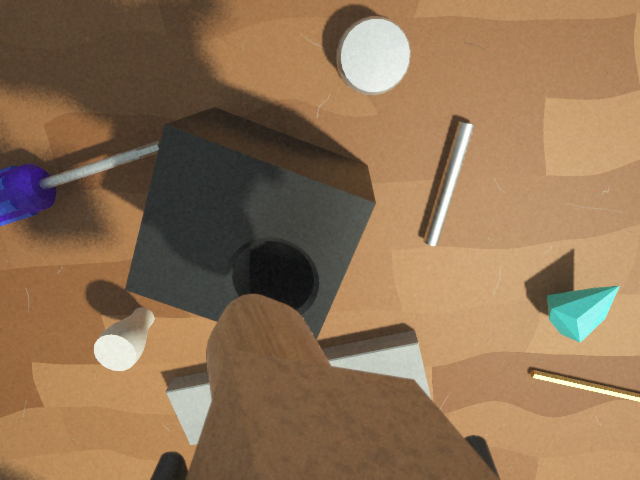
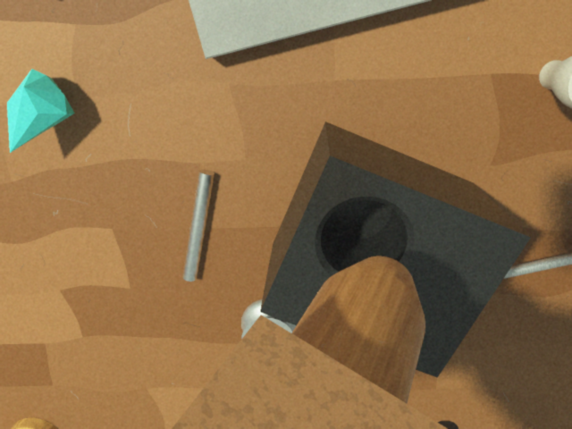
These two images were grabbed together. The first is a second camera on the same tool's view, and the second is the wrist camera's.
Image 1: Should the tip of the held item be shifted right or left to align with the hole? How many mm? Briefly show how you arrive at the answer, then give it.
Tip at (250, 320), hole at (272, 281)
Gap along the axis ≈ 26.3 mm
Pushed straight in, it lands at (264, 281)
Its miss has a component of 7.2 px left
Scale that way ≈ 2.86 px/mm
Offset = 7.2 / 2.86 = 2.5 mm
Answer: right, 2.5 mm

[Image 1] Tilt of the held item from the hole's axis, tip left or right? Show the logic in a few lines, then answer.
Tip at (250, 320)
50 mm back along its center line: (289, 433)
If it were straight, that would be at (201, 454)
The difference has a component of 76.7 px right
At about 5.07 px/mm, that's 76.7 / 5.07 = 15.1 mm
Its back end leans asin(15.1 / 50) = 18° that way, so its tip points left
Answer: left

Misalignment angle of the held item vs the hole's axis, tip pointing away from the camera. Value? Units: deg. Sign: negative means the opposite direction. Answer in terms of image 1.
10
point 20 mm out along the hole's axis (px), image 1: (262, 310)
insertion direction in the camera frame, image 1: [0.06, -0.35, 0.93]
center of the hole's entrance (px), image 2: (364, 243)
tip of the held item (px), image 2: (383, 283)
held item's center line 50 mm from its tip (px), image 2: (325, 415)
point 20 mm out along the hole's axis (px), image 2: (371, 271)
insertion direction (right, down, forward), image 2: [0.05, -0.37, 0.93]
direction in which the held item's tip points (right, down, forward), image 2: [0.39, -0.38, 0.83]
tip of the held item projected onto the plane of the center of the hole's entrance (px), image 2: (372, 243)
